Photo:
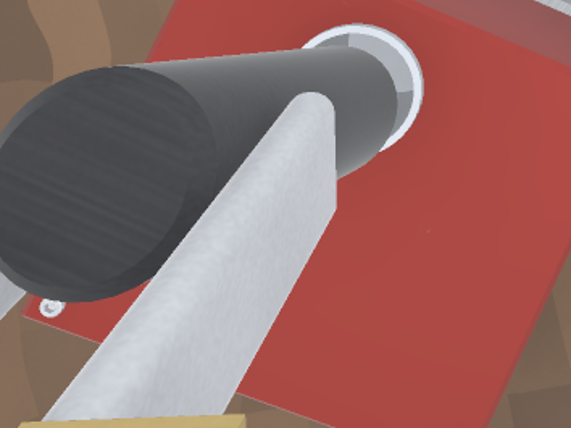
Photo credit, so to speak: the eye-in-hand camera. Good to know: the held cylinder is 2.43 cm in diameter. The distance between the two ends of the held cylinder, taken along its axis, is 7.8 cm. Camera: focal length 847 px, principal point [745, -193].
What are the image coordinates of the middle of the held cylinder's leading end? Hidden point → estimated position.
[335, 109]

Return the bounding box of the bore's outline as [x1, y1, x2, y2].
[290, 33, 413, 150]

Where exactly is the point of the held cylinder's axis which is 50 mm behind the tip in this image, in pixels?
[211, 146]

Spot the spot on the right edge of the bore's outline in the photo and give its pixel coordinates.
[413, 89]

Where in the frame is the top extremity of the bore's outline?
[351, 33]

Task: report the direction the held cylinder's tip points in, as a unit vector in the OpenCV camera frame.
[-0.12, 0.24, 0.96]

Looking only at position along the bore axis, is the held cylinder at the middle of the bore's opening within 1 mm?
no

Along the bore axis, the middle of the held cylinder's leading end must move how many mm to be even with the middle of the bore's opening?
9.9 mm

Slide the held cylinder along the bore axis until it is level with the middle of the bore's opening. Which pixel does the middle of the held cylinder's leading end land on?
[352, 91]

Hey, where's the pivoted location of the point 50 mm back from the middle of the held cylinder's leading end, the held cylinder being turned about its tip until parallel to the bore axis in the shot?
[205, 244]

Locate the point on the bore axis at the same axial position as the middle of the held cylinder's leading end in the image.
[335, 109]

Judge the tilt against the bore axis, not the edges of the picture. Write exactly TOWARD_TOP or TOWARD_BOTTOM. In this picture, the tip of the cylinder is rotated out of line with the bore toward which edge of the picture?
TOWARD_BOTTOM

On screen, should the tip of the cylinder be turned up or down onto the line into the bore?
up

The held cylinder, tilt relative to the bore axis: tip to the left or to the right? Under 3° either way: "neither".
neither

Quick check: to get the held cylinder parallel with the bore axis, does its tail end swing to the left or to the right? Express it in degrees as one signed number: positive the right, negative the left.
0
